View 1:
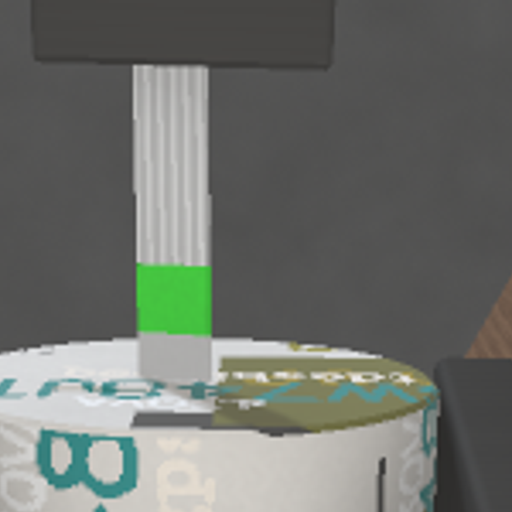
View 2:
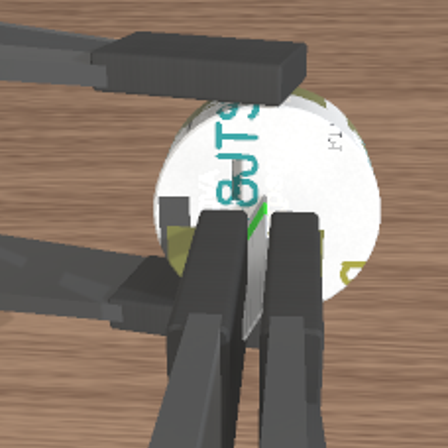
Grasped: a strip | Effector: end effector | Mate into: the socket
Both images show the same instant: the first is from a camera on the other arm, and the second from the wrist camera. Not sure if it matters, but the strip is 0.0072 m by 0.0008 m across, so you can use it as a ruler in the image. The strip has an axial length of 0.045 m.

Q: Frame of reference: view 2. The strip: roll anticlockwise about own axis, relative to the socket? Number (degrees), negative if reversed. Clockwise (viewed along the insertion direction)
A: -29
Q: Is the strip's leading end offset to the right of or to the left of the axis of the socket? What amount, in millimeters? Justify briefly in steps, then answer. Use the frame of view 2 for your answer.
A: Tip at x=256, y=210, socket at x=236, y=180
Gap along the axis ≈ 0.3 mm
Pushed straight in, it lands at x=256, y=210
Its miss has a component of 23.0 px to the right
Scale that way ≈ 5.24 px/mm
Offset = 23.0 / 5.24 = 4.4 mm
Final answer: right, 4.4 mm
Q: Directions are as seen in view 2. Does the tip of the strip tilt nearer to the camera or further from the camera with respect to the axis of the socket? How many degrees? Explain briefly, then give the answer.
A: If it were straight, the strip would be seen about 22° from end-on
It's seen about 21° from end-on
Its rear end leans 22 - 21 = 1° nearer to the camera, so its tip points further from the camera
Final answer: further, 1°
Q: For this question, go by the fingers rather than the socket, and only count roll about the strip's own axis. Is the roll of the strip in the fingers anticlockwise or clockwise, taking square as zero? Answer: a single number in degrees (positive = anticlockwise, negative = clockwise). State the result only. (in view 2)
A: -29
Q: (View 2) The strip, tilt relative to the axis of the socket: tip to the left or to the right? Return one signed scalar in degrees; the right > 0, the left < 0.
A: -2
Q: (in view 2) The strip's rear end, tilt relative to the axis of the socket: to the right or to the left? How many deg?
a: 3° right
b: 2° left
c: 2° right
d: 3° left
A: c
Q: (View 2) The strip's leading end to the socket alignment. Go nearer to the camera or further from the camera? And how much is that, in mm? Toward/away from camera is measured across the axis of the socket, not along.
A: nearer, 5.5 mm
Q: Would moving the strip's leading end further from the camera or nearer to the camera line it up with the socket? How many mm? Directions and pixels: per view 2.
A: nearer, 5.5 mm
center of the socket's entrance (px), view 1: x=103, y=389
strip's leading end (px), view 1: x=175, y=378
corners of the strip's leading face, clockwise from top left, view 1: x=139, y=376, x=143, y=375, x=212, y=380, x=207, y=382
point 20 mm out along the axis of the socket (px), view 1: x=101, y=151
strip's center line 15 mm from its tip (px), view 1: x=172, y=206
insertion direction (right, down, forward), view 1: [-0.01, 0.97, 0.23]
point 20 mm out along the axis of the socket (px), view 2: x=230, y=221
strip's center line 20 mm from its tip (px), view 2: x=256, y=252
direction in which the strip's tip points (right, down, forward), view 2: [-0.04, -0.40, 0.92]
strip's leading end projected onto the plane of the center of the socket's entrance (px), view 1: x=175, y=381
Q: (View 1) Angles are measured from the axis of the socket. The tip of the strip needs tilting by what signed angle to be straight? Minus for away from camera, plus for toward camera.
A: -2°
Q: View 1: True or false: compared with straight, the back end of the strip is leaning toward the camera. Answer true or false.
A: false
